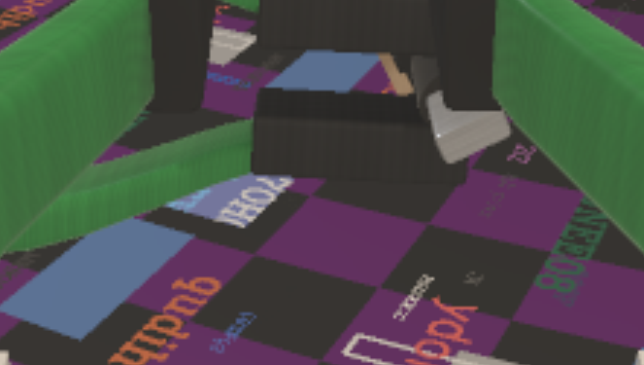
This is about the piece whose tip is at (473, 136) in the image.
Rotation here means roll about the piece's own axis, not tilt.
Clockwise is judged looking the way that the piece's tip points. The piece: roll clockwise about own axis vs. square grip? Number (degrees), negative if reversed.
29.6
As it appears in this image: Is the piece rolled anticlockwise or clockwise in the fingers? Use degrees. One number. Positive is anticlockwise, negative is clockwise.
29.6
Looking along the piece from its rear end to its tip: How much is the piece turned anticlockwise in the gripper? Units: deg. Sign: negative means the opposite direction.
-29.6
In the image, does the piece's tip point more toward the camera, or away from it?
Toward
